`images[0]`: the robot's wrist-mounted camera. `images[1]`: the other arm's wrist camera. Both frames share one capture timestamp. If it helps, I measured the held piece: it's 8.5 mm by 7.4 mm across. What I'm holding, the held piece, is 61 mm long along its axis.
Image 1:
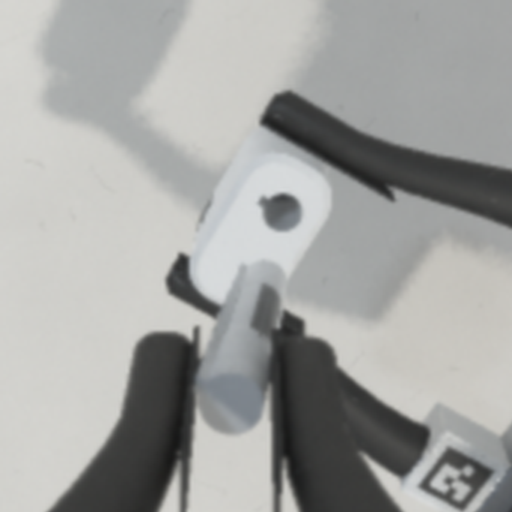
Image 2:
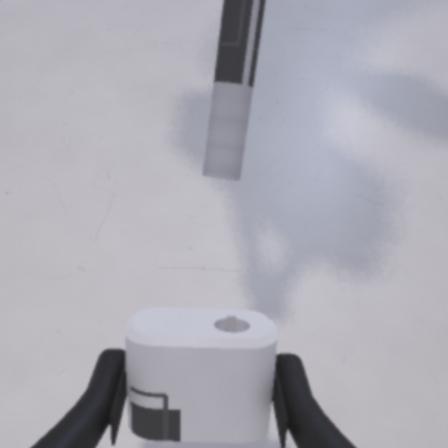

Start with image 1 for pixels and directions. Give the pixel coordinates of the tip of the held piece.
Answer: (264, 281)
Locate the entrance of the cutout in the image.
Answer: (282, 212)
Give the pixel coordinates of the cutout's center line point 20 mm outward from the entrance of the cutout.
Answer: (283, 248)
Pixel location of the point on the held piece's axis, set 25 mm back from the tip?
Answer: (253, 321)
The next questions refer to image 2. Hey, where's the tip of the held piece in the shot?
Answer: (221, 177)
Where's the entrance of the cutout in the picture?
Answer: (232, 325)
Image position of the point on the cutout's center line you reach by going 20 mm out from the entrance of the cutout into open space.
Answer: (237, 231)
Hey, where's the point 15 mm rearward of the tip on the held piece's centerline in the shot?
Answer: (232, 92)
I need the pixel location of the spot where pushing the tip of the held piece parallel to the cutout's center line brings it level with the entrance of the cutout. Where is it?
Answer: (215, 321)
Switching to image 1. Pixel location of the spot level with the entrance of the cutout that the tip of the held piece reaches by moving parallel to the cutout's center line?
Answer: (265, 223)
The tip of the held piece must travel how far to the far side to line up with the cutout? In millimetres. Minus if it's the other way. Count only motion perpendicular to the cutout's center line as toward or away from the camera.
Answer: -2.2
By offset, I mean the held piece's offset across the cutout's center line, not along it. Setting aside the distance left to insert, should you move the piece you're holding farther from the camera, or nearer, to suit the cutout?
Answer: Nearer
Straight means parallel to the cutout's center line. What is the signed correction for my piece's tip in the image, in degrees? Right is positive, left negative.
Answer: -3°
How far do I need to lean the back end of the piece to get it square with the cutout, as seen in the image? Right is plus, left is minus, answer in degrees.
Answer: 3°
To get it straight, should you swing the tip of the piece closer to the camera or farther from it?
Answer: closer
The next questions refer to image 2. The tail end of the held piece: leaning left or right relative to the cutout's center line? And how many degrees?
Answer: right, 5°
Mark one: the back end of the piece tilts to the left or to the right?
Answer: right
